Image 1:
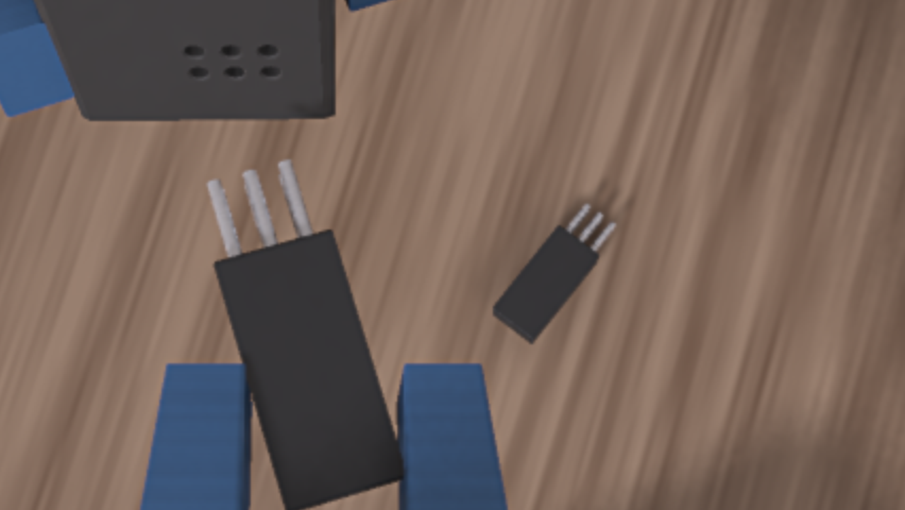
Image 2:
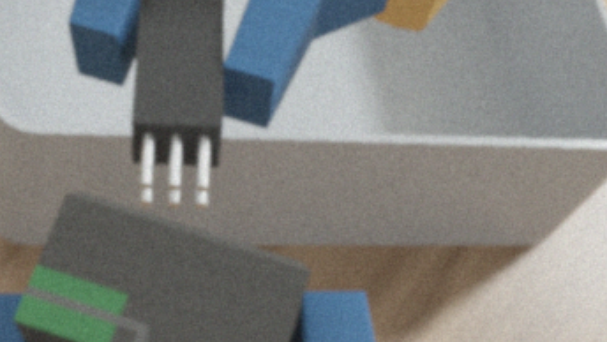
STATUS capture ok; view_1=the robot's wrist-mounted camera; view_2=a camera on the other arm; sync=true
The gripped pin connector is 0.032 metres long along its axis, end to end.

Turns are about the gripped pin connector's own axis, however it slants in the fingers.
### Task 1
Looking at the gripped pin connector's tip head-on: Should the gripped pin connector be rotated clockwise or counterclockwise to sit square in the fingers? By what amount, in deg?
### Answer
Clockwise, 2 degrees
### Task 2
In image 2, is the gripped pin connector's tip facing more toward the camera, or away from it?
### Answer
Toward
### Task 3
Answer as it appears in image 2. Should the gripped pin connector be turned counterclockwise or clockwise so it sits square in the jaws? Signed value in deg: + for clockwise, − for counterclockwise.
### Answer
2
